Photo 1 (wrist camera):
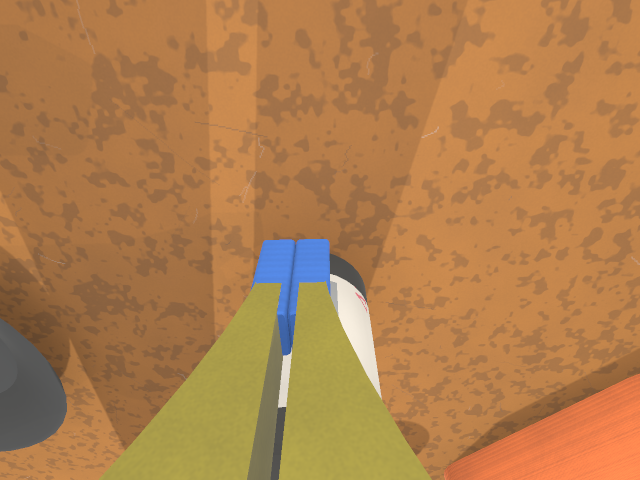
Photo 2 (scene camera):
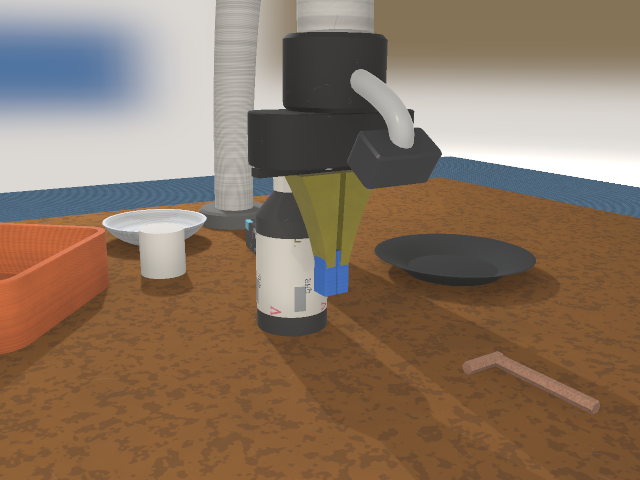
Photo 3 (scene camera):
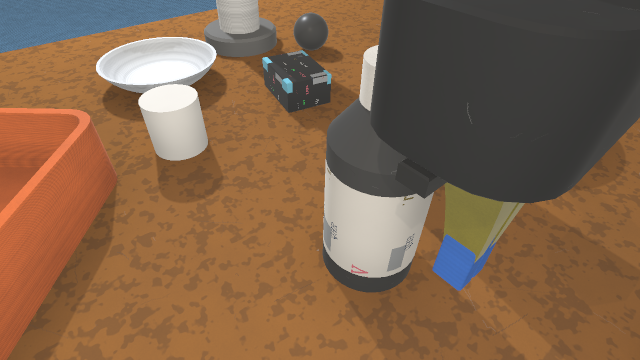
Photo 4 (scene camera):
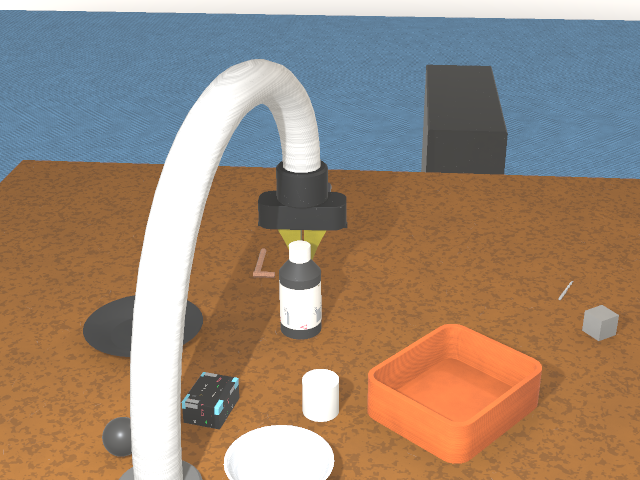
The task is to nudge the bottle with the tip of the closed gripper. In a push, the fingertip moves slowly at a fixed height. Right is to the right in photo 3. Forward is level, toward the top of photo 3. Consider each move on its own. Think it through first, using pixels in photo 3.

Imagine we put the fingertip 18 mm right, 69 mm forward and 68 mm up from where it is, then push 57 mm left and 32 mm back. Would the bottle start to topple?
Center of mass: (376, 191)
Path: (492, 66) to (382, 97)
The push is 110 mm up, and the edge of the base is 27 mm past the center of mass.
Tipping takes table friction over about 0.2, and most tables have more.
Answer: Yes

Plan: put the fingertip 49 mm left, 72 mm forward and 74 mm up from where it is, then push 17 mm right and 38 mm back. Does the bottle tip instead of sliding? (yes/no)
Center of mass: (376, 191)
Path: (354, 49) to (403, 88)
The push is 116 mm up, and the edge of the base is 28 mm past the center of mass.
Tipping takes table friction over about 0.2, and most tables have more.
Answer: yes

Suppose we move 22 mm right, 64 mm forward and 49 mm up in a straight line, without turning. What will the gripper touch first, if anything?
Path of the gripper's tip: (457, 268) to (491, 107)
Height above the table: 42 mm to 90 mm
Nothing is in the way.
Answer: Nothing
